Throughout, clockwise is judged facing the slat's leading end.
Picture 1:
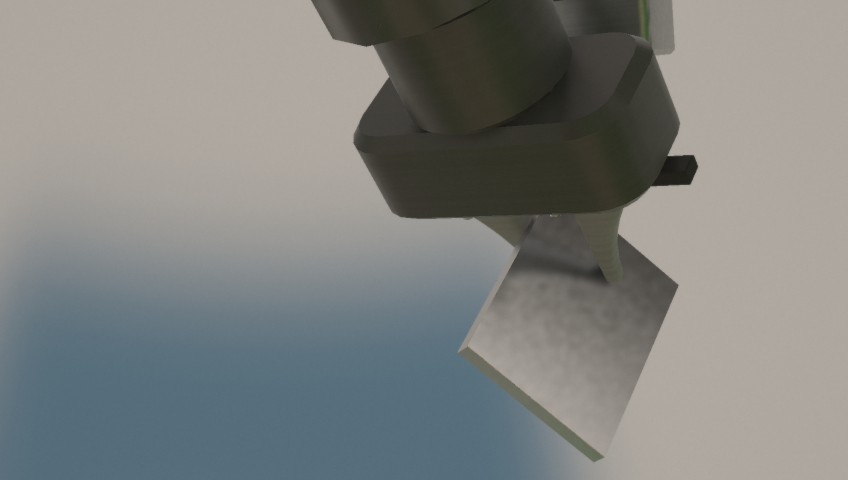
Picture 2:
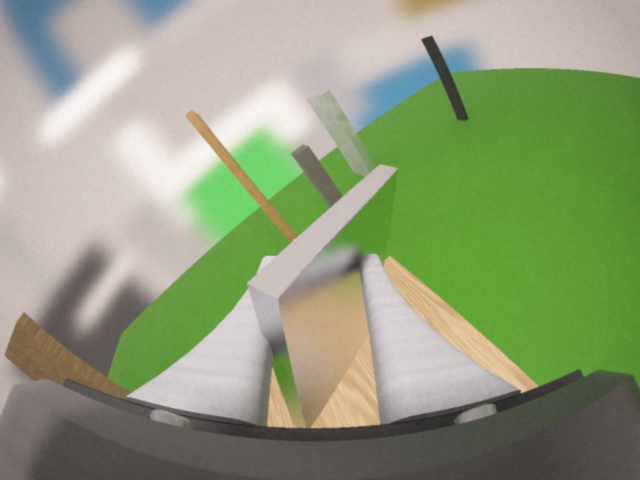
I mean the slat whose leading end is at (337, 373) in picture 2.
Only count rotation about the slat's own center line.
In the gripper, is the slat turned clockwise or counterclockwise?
counterclockwise
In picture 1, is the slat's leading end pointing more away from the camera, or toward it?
toward
